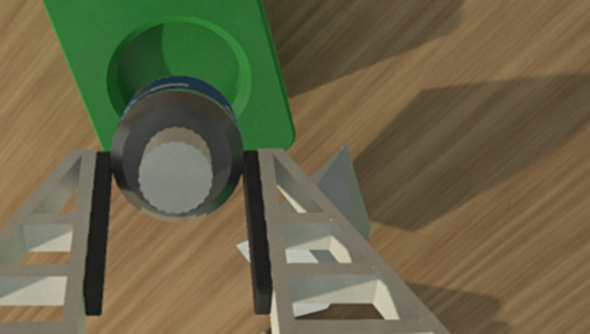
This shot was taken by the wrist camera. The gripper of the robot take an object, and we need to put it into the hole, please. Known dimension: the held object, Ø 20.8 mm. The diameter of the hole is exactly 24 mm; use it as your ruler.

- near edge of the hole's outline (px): (178, 26)
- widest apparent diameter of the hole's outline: 124 px
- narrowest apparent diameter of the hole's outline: 110 px

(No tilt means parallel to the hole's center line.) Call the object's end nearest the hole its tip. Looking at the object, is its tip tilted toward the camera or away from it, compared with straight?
away

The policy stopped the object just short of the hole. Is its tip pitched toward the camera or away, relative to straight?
Its tip is pitched away from the camera.
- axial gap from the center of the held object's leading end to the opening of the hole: 14.1 mm

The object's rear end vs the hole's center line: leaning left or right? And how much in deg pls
1° left
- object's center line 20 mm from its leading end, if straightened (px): (179, 193)
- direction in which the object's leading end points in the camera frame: [0.01, -0.20, 0.98]
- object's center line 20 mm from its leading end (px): (177, 152)
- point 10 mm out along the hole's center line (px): (178, 108)
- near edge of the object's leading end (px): (179, 84)
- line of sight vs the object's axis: 10°
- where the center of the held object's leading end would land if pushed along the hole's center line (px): (179, 93)
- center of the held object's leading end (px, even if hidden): (179, 130)

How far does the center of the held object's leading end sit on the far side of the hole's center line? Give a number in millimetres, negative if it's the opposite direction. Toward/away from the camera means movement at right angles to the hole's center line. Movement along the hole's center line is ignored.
+2.3

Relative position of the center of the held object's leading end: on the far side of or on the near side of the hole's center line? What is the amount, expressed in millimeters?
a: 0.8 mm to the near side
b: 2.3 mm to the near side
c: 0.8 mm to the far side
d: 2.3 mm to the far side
d
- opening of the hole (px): (178, 83)
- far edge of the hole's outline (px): (178, 136)
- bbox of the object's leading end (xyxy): [133, 84, 225, 175]
